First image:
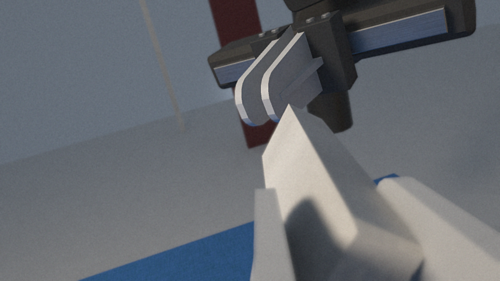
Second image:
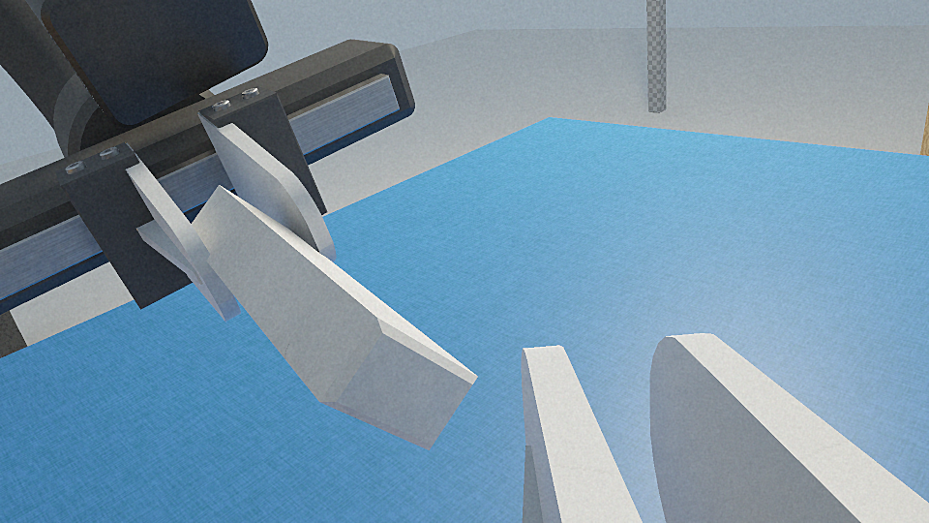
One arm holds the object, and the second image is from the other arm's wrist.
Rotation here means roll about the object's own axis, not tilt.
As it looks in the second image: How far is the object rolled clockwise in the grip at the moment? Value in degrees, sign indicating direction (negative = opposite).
-30

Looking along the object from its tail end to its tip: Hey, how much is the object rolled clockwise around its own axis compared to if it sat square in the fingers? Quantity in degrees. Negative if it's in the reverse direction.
30

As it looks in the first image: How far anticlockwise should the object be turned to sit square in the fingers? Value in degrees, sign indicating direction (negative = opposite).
30

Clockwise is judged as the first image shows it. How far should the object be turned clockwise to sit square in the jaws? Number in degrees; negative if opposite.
-30
